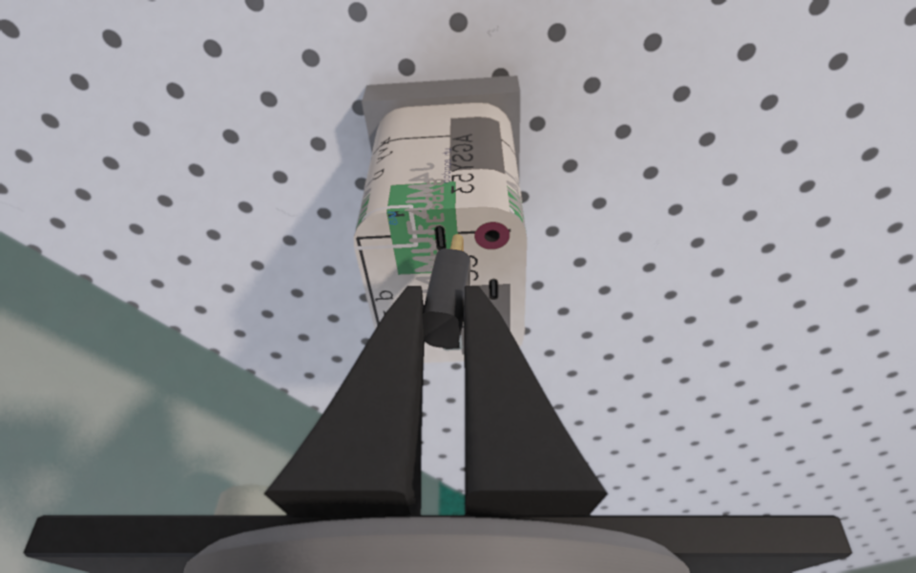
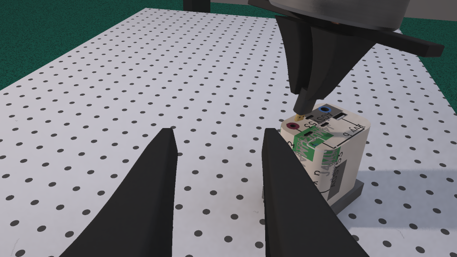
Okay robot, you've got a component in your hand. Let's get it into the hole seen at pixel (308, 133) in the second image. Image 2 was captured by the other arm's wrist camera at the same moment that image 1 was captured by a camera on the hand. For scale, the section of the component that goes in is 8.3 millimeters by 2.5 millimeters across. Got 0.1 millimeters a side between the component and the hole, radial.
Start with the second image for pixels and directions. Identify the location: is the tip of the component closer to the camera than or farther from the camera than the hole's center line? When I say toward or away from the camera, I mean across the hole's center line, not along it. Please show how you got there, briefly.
The second image: tip at x=298, y=119, hole at x=308, y=133
The first image: tip at x=458, y=245, hole at x=440, y=238
Let g be the gap along the axis, d the offset away from the second image's camera, and s the offset to the right in the second image
s ≈ -7.8 mm
In the second image it looks 8.1 mm out along the axis: 0.85 g + 0.52 d + 0.01 s = 8.1
In the first image it looks 4.3 mm across the axis (right is positive): 0.64 d - 0.77 s = 4.3
Solving: g = 11.3 mm, d = -2.7 mm
Answer: Closer
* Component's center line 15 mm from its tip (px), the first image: x=448, y=295
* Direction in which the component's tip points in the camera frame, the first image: [0.15, -0.77, 0.62]
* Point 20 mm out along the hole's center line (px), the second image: x=312, y=108
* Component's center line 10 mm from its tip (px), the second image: x=303, y=107
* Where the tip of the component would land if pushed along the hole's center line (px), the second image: x=296, y=133
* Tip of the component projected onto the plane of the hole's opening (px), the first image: x=458, y=217

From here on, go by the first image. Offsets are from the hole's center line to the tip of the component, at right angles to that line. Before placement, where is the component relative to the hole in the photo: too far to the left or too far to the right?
It's too far to the right.

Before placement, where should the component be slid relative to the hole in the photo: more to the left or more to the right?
It should be slid more to the left.

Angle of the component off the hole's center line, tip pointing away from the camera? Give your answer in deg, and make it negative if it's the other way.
-8

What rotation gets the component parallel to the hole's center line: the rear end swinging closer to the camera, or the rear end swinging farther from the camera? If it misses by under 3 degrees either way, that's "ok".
Closer
